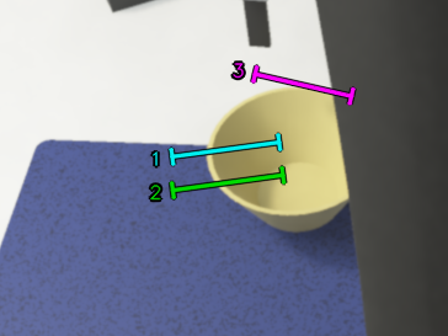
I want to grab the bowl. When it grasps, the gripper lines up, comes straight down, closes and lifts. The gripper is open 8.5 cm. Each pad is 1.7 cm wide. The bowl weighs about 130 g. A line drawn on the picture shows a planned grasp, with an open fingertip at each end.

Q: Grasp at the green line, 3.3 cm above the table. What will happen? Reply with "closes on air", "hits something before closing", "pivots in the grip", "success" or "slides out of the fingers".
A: pivots in the grip
